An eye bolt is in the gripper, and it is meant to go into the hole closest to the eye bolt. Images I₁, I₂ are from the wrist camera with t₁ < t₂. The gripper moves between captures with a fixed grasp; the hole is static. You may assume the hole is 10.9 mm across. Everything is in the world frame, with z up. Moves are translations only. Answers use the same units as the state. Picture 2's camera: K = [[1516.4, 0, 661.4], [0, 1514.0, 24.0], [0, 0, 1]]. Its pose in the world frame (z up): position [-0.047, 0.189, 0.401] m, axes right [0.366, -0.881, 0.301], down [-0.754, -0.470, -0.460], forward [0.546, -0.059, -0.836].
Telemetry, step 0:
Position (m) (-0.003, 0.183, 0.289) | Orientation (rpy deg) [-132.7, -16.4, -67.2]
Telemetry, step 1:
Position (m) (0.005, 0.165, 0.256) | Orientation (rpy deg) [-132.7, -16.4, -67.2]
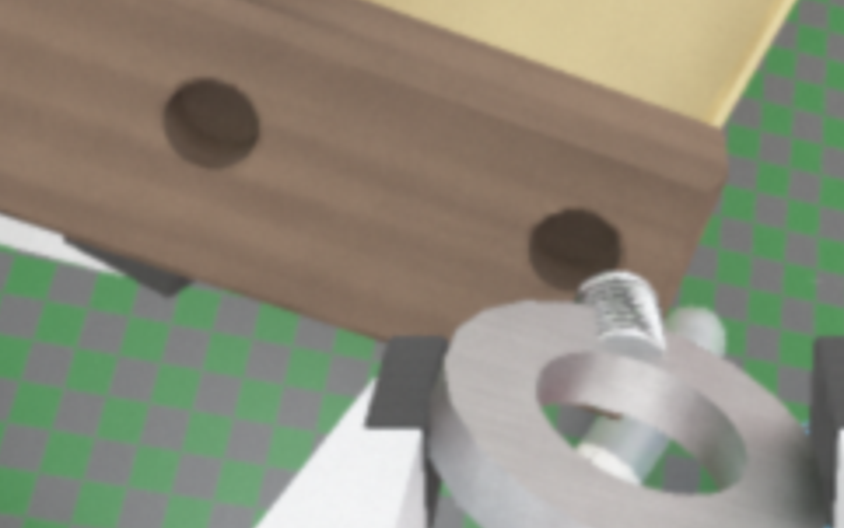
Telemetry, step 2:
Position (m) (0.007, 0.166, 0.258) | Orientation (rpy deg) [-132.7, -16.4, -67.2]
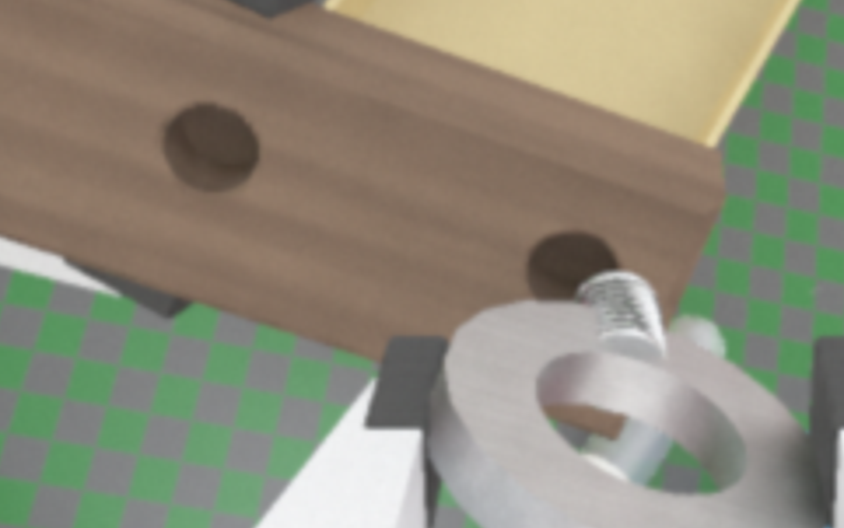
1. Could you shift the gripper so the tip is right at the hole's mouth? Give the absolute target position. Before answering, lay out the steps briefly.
Now at (0.007, 0.166, 0.258)
Move by (0.007, 0.005, -0.012)
x: 0.007 + 0.007 = 0.014
y: 0.166 + 0.005 = 0.171
z: 0.258 - 0.012 = 0.246
Final answer: (0.014, 0.171, 0.246)
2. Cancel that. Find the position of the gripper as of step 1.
(0.005, 0.165, 0.256)
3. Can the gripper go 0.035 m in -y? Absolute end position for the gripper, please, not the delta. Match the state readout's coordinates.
(0.007, 0.131, 0.258)
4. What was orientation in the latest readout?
[-132.7, -16.4, -67.2]
